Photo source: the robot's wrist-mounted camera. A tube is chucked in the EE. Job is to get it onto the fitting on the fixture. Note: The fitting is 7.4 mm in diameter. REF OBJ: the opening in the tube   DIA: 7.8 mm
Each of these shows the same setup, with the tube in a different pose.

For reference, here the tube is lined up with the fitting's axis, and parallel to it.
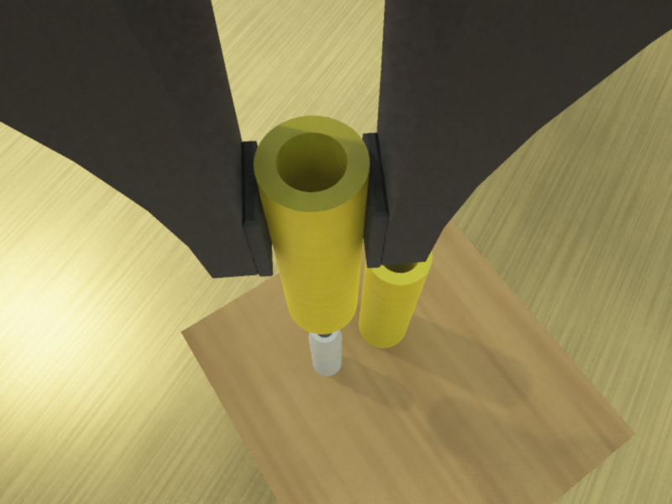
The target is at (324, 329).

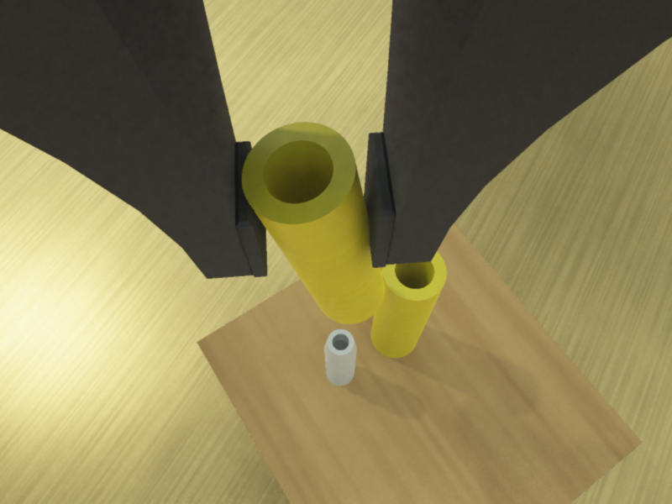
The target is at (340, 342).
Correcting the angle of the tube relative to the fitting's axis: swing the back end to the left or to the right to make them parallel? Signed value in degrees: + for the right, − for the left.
+8.4
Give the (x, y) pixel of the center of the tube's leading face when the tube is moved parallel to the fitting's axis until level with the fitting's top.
(348, 326)
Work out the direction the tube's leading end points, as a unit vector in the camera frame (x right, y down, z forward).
[0.14, 0.36, 0.92]
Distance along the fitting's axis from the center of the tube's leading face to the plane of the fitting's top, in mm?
22 mm

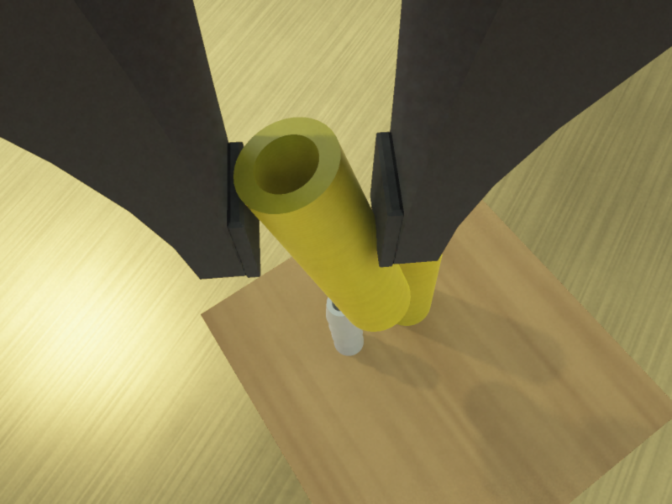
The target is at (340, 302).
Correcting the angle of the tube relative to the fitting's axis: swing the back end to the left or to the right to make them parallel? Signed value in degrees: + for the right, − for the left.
+12.3
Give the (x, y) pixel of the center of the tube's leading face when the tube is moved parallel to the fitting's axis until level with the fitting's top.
(376, 318)
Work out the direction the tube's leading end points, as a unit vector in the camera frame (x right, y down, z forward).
[0.28, 0.41, 0.87]
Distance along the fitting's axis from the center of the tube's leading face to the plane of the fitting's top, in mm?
11 mm

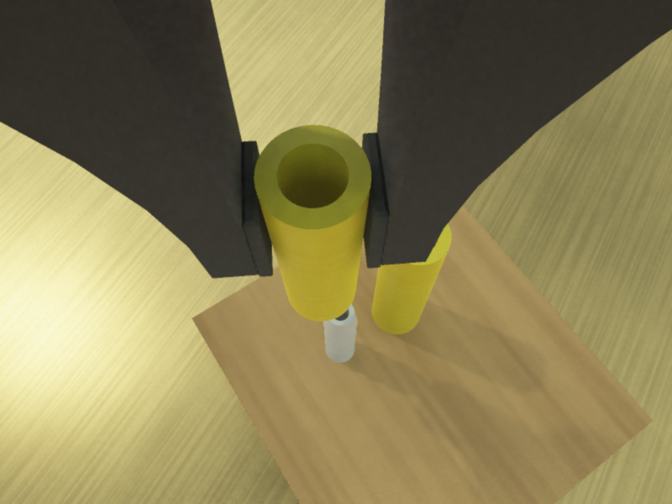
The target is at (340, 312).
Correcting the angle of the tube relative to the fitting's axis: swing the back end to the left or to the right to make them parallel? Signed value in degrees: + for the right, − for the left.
-0.3
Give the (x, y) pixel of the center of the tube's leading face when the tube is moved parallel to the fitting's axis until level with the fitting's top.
(323, 313)
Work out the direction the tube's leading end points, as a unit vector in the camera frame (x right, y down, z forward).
[-0.02, 0.34, 0.94]
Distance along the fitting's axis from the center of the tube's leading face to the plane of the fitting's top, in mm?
14 mm

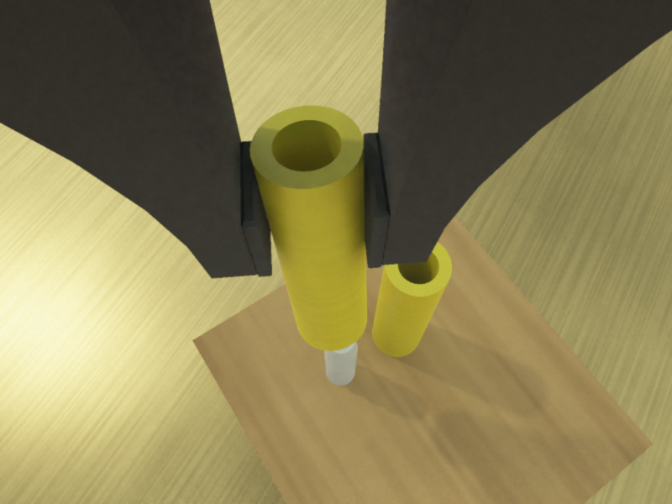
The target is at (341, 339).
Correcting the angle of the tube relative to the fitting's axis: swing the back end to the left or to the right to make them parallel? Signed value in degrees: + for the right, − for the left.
+3.0
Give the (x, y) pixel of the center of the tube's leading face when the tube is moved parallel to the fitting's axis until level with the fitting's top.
(332, 344)
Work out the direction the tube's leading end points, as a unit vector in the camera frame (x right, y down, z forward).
[0.04, 0.54, 0.84]
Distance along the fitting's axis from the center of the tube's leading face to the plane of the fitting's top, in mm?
17 mm

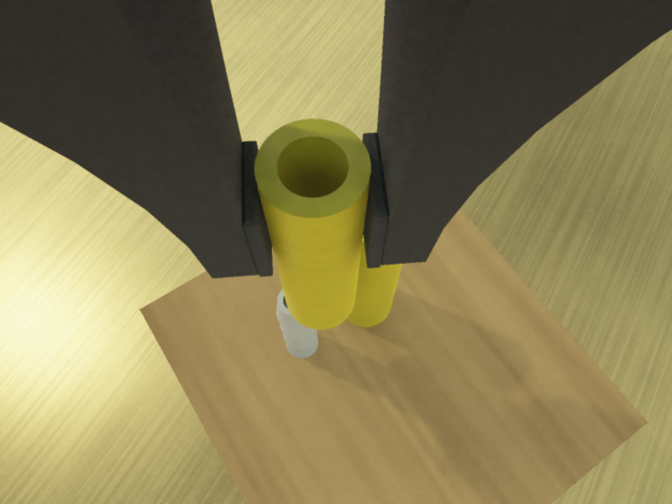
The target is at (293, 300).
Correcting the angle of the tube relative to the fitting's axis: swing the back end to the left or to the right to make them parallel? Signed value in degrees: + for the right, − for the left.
-0.3
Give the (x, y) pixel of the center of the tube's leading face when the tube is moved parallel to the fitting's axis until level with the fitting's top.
(320, 297)
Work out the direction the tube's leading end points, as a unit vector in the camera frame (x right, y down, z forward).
[-0.02, 0.39, 0.92]
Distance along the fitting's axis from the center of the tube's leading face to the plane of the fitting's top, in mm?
1 mm

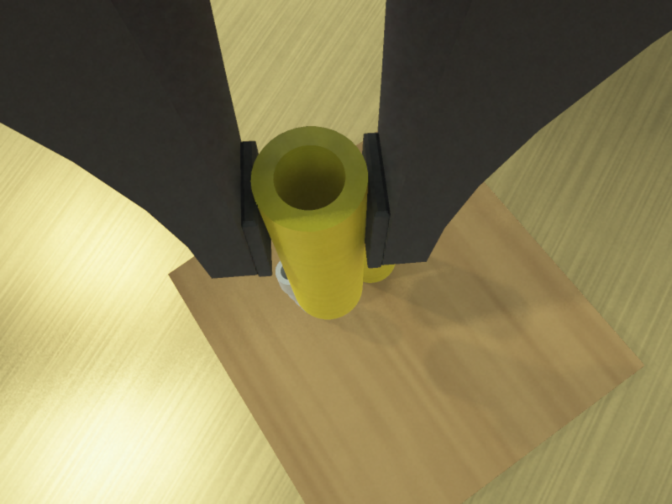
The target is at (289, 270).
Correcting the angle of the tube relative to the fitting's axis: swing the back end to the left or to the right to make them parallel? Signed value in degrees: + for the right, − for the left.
-5.6
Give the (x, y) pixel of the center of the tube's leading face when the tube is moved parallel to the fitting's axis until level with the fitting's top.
(333, 293)
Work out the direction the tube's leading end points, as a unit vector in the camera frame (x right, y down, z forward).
[0.02, 0.32, 0.95]
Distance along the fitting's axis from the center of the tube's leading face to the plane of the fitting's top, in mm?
7 mm

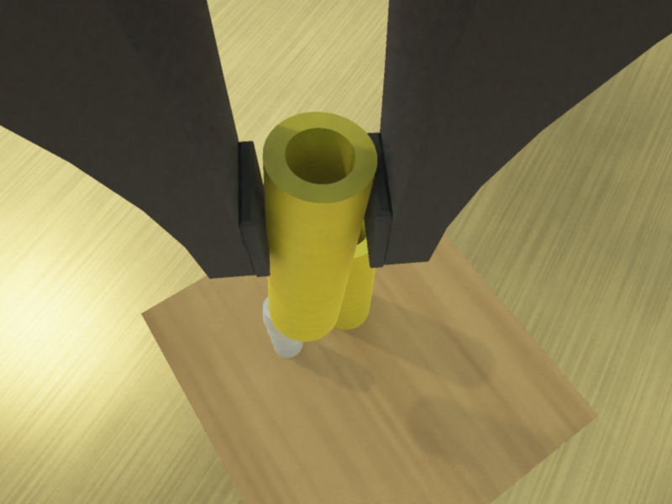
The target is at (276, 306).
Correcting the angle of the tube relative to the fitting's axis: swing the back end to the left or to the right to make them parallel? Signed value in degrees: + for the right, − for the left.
-6.1
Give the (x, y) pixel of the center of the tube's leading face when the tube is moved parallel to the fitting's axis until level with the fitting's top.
(308, 331)
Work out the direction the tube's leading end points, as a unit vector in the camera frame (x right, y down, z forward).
[-0.10, 0.47, 0.88]
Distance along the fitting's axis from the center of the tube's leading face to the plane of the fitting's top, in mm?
14 mm
